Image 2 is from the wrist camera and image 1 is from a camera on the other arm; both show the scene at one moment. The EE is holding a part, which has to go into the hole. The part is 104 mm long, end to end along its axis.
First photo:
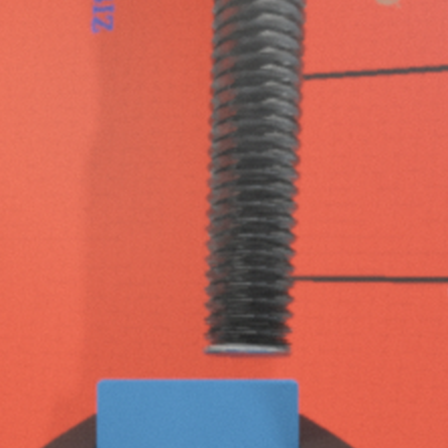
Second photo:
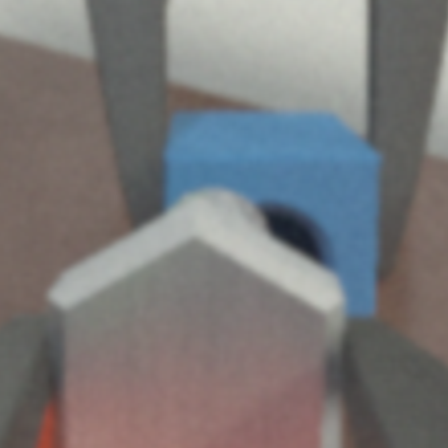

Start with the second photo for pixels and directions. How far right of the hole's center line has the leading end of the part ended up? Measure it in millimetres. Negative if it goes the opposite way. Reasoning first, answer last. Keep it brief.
Tip at (213, 243), hole at (267, 270)
Gap along the axis ≈ 6.0 mm
Pushed straight in, it lands at (213, 237)
Its miss has a component of 55.0 px left
Scale that way ≈ 5.46 px/mm
Offset = 55.0 / 5.46 = 10.1 mm
Final answer: -10.1
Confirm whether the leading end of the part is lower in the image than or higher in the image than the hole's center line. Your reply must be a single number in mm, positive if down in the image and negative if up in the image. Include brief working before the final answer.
Tip at (213, 243), hole at (267, 270)
Gap along the axis ≈ 6.0 mm
Pushed straight in, it lands at (213, 237)
Its miss has a component of 32.8 px up in the image
Scale that way ≈ 5.4 px/mm
Offset = 32.8 / 5.4 = 6.1 mm
Final answer: -6.1
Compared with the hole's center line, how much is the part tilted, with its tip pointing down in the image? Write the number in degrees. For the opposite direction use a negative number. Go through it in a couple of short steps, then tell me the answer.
Tip at (213, 243)
50 mm back along its center line: (206, 293)
If it were straight, that would be at (217, 305)
The difference has a component of 12.0 px up in the image
At about 6.84 px/mm, that's 12.0 / 6.84 = 1.8 mm
Its rear end leans asin(1.8 / 50) = 2° that way, so its tip points down in the image
Final answer: 2
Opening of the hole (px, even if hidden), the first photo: (199, 385)
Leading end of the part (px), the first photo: (247, 355)
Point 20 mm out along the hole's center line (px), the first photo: (199, 295)
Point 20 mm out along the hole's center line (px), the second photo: (273, 293)
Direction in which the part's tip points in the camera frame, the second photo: [0.03, -0.26, 0.97]
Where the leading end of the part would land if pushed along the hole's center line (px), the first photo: (247, 383)
